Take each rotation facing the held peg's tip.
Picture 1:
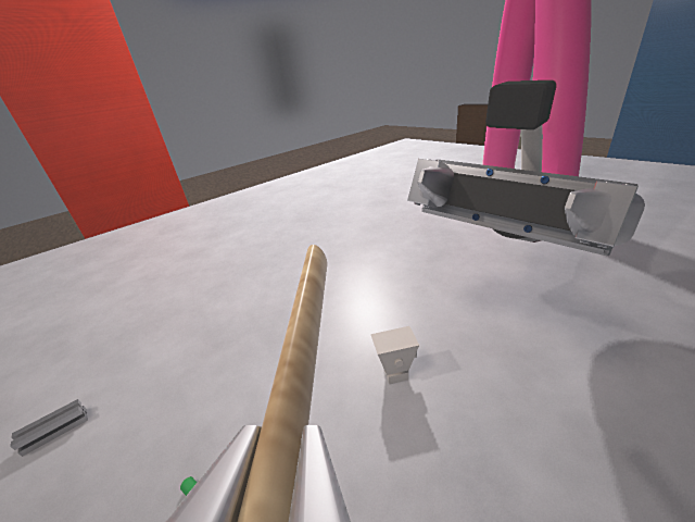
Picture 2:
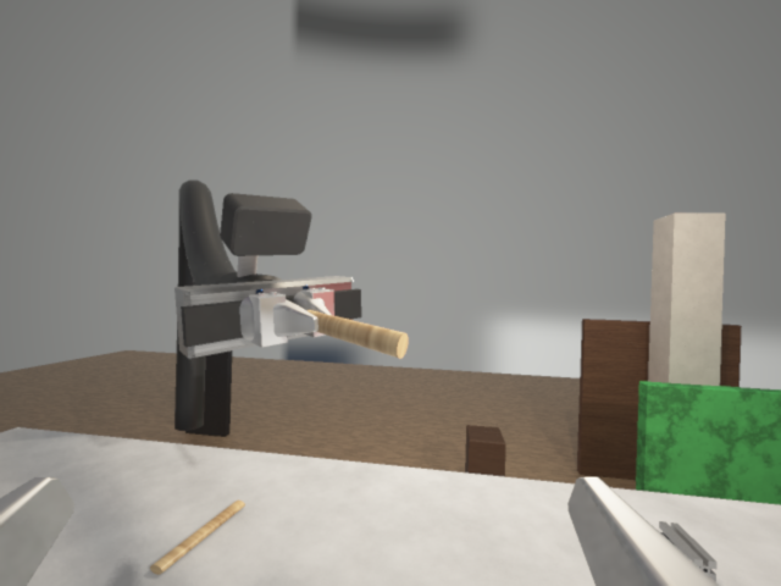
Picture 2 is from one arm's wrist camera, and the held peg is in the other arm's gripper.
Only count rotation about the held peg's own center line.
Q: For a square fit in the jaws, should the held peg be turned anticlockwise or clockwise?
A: Anticlockwise
